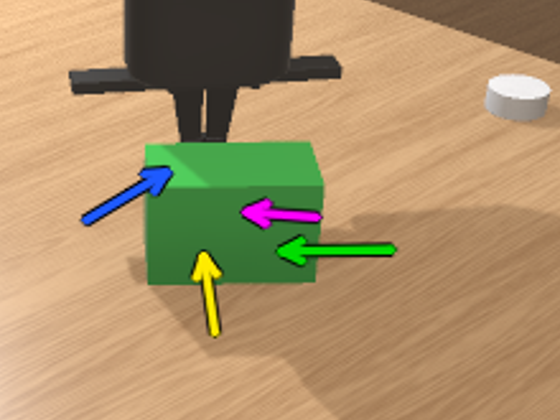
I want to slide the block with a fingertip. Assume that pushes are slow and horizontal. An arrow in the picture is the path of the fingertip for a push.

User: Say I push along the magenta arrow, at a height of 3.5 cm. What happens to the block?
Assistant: It slides along with almost no turn.
